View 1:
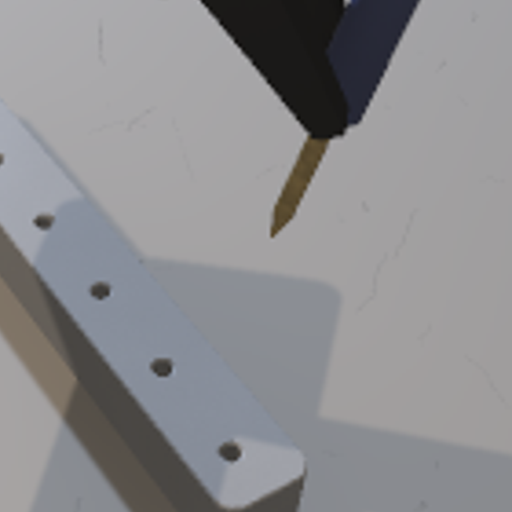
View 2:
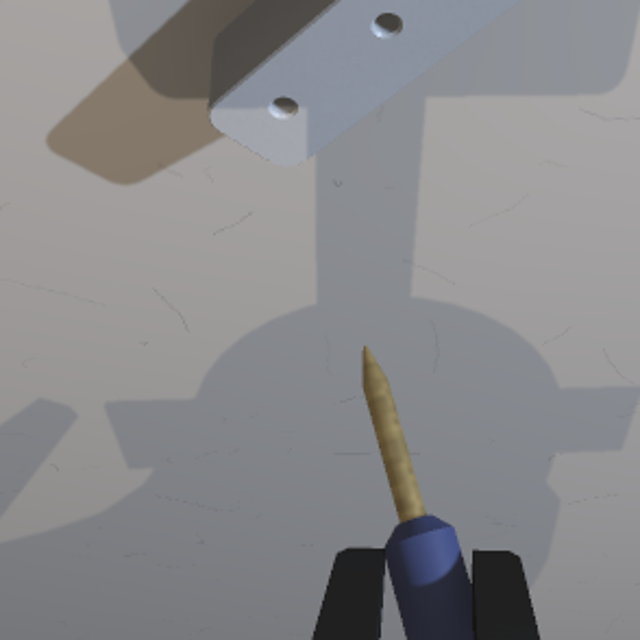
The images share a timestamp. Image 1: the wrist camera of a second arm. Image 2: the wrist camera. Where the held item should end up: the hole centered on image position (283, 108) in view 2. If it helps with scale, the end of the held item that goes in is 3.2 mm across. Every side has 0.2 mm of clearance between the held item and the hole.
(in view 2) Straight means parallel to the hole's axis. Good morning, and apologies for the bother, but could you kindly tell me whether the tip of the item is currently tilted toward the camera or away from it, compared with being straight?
Toward

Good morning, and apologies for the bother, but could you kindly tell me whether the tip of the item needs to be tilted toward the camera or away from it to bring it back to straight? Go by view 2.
Away

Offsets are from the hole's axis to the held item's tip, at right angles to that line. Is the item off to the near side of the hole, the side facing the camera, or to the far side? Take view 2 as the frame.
far

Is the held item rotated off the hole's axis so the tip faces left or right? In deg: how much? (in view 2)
left, 12°

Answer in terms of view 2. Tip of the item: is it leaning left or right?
Left.
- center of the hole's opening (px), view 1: (231, 452)
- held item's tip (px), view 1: (271, 237)
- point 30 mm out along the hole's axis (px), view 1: (247, 334)
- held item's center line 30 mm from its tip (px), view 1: (352, 68)
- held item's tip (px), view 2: (364, 346)
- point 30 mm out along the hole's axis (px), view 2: (283, 270)
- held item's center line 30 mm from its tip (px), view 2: (436, 600)
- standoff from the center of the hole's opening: 41 mm
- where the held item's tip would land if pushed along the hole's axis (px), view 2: (349, 111)
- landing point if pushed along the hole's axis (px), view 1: (247, 408)

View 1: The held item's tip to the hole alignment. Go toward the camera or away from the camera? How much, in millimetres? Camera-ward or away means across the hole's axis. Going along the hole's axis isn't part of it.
toward, 10 mm

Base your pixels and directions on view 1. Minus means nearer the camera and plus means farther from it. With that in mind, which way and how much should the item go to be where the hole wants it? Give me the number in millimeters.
-10 mm

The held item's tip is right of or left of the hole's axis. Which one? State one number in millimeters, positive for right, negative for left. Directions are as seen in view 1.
+2
